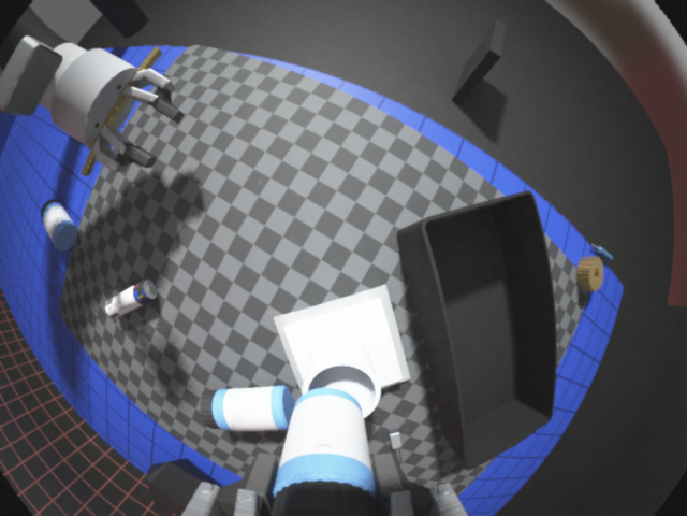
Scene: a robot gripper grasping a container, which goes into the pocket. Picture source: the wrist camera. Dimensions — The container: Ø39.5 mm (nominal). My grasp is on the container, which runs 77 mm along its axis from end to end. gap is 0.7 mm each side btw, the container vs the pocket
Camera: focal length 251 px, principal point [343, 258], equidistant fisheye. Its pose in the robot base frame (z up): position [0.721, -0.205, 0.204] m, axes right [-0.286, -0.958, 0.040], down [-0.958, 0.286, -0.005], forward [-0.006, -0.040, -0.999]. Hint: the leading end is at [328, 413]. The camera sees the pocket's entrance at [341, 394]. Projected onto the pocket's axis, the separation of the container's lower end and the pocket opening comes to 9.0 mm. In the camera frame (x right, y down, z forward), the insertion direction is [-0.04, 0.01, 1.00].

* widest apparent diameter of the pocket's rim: 68 px
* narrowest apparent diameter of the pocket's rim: 55 px
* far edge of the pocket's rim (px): [341, 421]

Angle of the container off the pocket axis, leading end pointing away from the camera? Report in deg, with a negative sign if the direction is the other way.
-2

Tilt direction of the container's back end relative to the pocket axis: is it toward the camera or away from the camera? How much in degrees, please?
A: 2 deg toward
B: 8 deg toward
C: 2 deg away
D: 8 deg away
C
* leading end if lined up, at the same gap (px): [342, 402]
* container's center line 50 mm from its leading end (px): [325, 478]
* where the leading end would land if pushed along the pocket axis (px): [328, 405]

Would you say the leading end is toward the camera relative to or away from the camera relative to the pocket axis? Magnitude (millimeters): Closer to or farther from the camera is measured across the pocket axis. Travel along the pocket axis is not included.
away, 8 mm

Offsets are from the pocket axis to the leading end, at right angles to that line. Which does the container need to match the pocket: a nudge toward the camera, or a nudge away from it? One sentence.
It needs a nudge toward the camera.

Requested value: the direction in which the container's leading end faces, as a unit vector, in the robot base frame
[0.04, -0.02, -1.00]

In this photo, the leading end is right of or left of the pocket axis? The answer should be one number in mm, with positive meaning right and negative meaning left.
-8
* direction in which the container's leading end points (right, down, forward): [-0.03, -0.04, 1.00]
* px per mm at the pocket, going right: 1.7

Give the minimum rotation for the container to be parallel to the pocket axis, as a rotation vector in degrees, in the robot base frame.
[1, 2, 0]

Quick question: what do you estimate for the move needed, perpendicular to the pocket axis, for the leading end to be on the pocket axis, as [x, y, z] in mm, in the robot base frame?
[5.1, -10.1, 0.0]
